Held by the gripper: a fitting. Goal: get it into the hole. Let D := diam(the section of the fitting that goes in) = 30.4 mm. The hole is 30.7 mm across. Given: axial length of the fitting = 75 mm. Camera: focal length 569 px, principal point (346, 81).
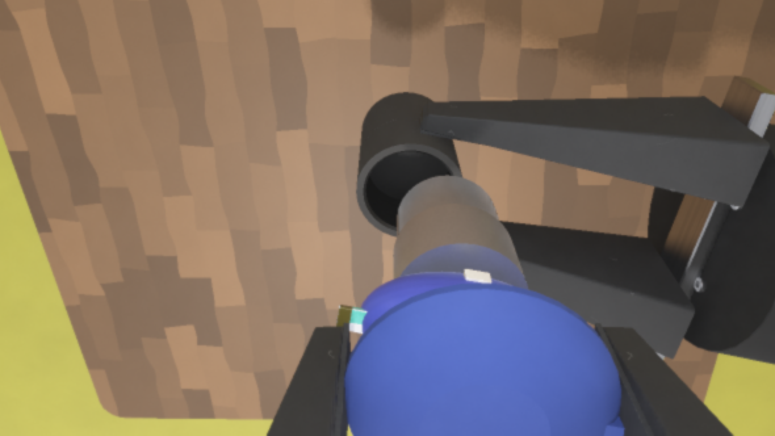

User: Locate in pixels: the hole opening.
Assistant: (410, 192)
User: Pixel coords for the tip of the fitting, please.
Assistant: (446, 217)
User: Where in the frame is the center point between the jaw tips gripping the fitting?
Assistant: (469, 344)
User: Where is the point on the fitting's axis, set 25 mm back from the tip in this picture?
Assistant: (454, 266)
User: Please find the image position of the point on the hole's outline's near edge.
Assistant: (404, 153)
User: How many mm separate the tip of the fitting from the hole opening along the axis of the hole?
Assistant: 18.6 mm
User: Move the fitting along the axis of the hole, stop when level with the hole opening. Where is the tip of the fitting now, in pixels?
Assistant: (440, 186)
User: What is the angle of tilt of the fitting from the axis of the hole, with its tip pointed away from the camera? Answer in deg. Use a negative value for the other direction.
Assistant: 1
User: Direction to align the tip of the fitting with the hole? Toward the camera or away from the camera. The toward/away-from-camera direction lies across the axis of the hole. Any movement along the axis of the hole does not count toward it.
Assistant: Away
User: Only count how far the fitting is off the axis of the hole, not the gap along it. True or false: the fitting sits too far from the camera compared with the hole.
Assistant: False
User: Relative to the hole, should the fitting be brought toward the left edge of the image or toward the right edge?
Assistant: It should be brought toward the left edge.
